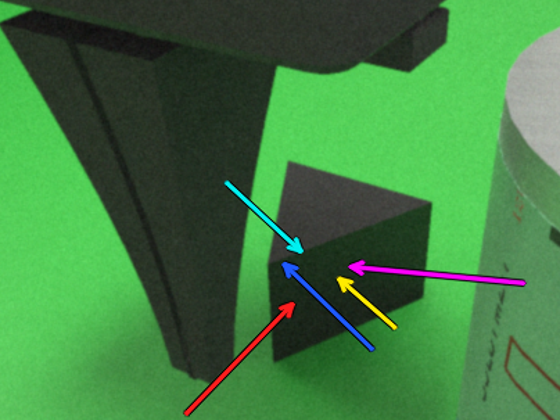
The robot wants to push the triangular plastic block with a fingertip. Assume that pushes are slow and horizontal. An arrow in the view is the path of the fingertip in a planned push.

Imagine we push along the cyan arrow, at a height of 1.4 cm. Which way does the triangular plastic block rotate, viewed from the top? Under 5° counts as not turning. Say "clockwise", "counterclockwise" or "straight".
clockwise
